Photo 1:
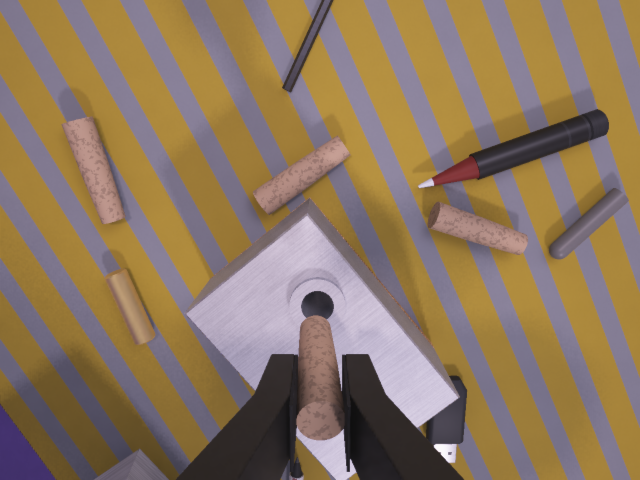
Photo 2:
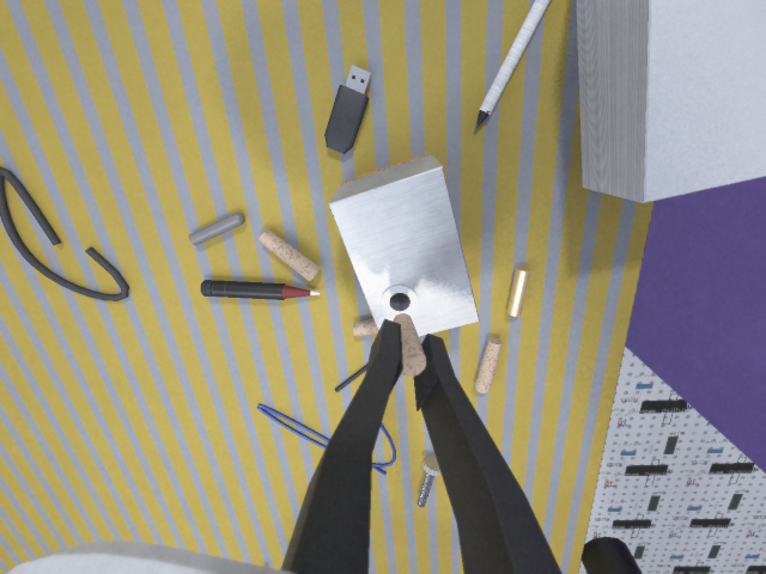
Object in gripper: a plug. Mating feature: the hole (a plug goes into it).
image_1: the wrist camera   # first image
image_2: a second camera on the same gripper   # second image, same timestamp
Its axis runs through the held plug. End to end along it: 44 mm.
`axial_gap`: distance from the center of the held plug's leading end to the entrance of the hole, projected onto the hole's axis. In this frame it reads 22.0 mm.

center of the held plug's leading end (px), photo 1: (315, 328)
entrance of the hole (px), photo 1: (317, 306)
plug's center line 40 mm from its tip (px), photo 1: (320, 410)
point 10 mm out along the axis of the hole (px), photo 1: (317, 315)
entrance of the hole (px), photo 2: (399, 302)
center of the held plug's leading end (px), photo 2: (402, 322)
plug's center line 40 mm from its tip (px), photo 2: (409, 357)
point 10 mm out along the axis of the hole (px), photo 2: (400, 311)
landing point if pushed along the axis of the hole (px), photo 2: (401, 301)
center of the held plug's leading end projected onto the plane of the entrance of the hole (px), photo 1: (315, 308)
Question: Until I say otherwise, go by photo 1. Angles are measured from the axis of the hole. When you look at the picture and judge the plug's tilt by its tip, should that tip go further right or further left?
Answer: The tip should go further right.
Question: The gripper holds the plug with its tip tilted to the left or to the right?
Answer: The tip is tilted to the left.
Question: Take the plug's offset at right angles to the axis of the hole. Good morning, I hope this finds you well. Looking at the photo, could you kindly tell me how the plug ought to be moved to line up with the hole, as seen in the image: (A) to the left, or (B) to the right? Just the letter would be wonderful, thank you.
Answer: B
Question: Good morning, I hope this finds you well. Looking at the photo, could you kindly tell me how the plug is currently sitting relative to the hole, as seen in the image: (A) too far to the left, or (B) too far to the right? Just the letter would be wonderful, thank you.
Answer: A
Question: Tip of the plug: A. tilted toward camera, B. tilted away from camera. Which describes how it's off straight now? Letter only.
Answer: A
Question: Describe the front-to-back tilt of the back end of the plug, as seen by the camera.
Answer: Leaning away from the camera
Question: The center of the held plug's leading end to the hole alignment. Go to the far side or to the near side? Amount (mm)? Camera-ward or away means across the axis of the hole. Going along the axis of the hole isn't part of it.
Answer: near side, 1 mm
